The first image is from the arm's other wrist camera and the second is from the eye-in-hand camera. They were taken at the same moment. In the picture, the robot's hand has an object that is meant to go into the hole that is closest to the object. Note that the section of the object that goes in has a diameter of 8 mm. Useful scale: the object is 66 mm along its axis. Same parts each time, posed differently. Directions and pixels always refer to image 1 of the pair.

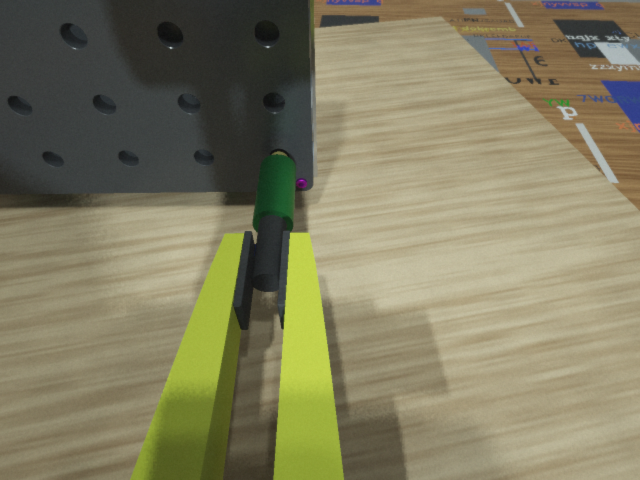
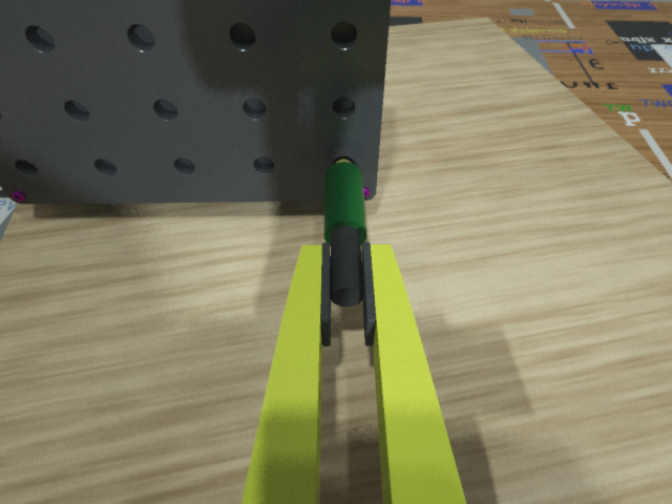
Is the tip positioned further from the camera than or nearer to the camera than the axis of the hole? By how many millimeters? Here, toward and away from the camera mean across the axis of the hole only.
0.0 mm
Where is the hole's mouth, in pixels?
(279, 157)
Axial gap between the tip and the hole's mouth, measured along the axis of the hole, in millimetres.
1.1 mm

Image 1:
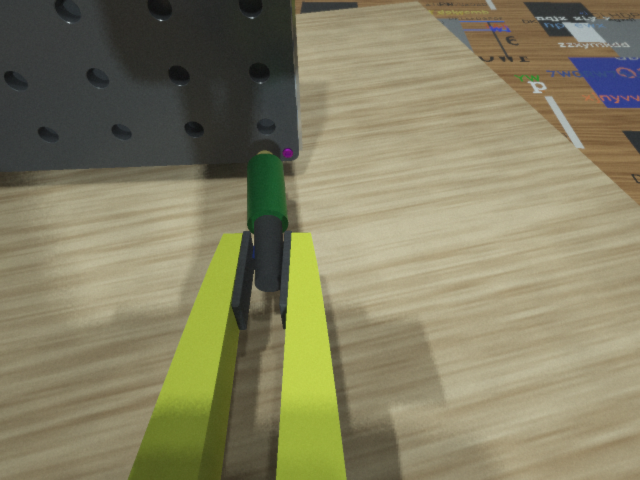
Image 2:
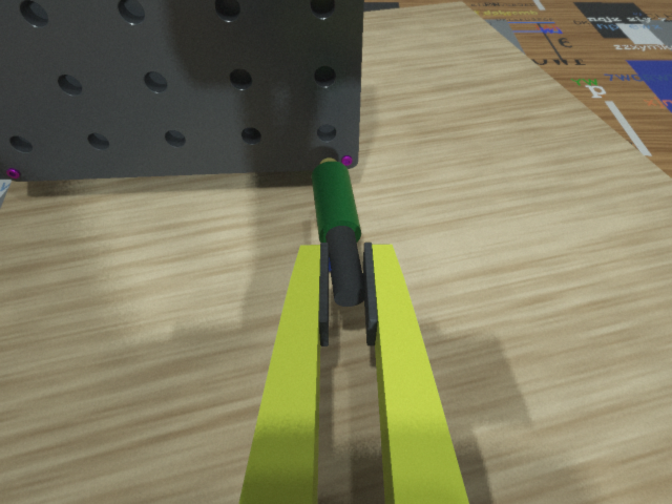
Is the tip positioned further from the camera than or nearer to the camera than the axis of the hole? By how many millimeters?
further, 1.7 mm
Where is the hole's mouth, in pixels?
(266, 127)
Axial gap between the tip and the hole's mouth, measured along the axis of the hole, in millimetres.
20.3 mm
